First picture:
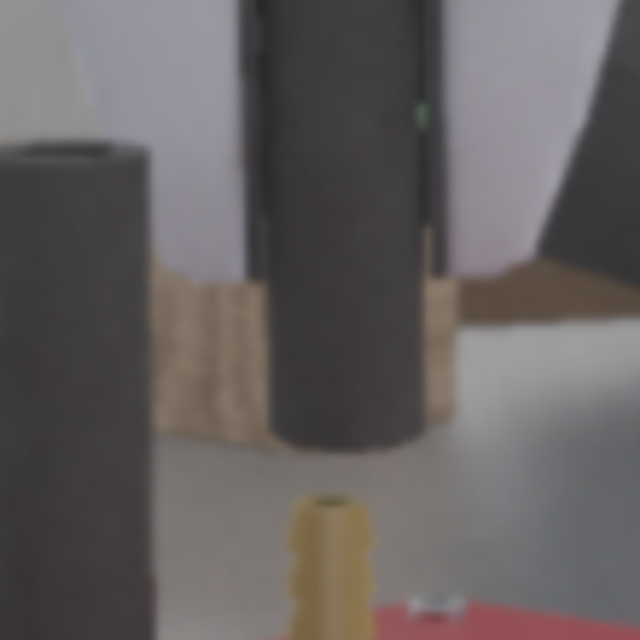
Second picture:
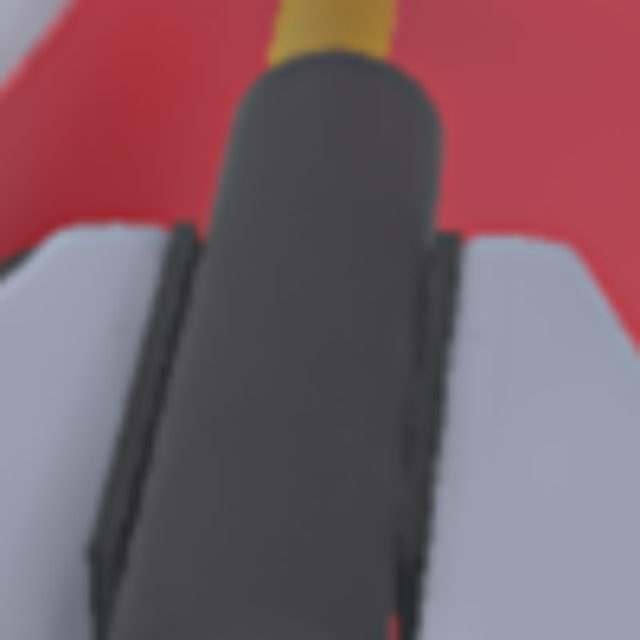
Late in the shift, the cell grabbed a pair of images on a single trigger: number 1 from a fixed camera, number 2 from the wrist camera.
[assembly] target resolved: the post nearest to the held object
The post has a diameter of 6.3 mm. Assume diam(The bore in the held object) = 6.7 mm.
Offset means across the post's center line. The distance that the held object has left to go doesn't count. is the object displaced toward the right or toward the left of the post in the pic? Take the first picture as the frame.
toward the right
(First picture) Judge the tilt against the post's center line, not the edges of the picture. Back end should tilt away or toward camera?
away
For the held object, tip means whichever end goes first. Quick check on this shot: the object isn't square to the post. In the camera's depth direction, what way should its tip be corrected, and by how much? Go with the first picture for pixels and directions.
Toward the camera, 4°
